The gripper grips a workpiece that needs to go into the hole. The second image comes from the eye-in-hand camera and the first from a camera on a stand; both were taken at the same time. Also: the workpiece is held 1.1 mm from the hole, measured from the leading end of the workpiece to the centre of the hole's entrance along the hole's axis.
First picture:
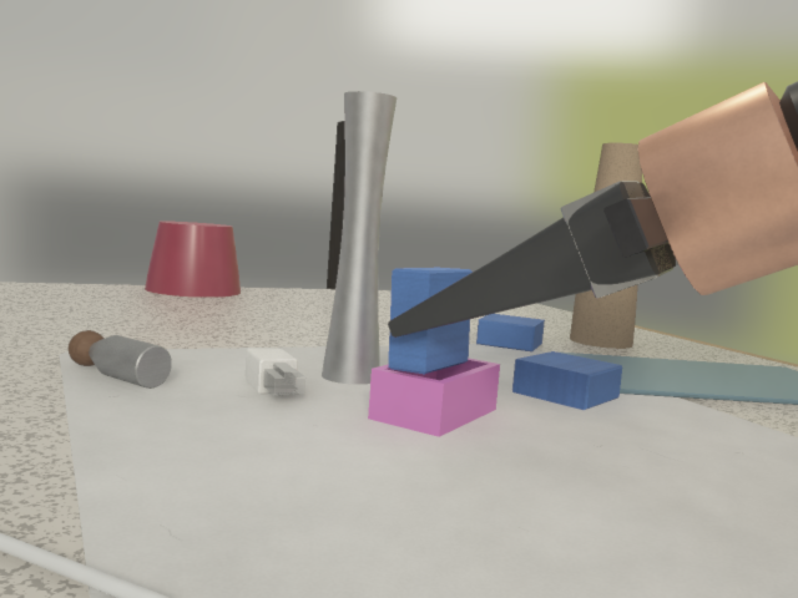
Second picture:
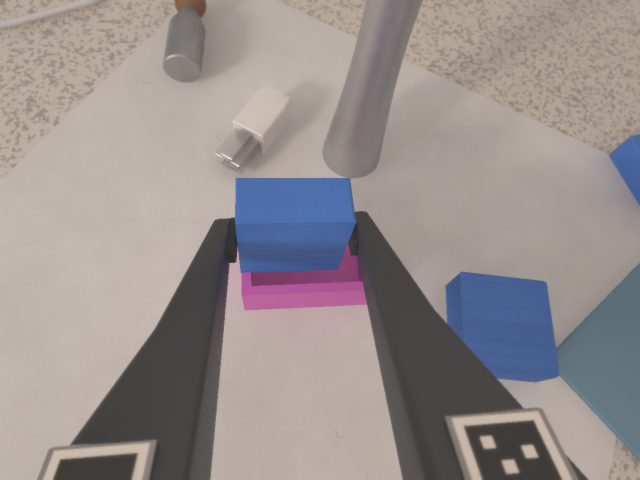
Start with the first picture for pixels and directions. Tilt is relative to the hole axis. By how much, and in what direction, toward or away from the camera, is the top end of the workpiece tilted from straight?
2.2° away from the camera
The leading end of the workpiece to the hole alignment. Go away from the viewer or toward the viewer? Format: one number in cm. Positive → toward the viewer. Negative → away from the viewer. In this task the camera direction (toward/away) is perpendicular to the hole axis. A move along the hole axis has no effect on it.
-0.6
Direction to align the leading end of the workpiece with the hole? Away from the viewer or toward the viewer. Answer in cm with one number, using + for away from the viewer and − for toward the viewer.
+0.6
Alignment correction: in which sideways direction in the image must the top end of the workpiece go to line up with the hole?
Right
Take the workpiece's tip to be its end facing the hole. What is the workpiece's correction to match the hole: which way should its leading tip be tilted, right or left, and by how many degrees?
Left, 2.1 degrees
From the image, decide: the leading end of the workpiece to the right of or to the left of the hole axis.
Left
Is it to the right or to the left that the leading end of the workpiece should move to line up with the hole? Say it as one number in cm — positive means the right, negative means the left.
+0.3
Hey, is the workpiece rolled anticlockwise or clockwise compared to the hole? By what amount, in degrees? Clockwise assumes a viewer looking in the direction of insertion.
0.0°
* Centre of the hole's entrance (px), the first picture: (439, 366)
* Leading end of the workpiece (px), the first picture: (429, 366)
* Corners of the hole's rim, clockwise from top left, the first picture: (384, 368), (438, 354), (489, 363), (439, 380)
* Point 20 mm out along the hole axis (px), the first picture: (443, 311)
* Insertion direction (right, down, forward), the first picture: [-0.08, 0.99, 0.12]
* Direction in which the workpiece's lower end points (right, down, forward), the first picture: [-0.04, 1.00, 0.08]
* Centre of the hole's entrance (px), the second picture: (308, 253)
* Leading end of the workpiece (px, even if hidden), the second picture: (288, 252)
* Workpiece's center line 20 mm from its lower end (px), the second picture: (292, 224)
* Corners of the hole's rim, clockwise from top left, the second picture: (250, 226), (361, 224), (368, 281), (251, 286)
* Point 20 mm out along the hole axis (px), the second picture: (313, 228)
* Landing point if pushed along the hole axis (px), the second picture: (288, 253)
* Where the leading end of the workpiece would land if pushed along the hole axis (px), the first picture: (429, 368)
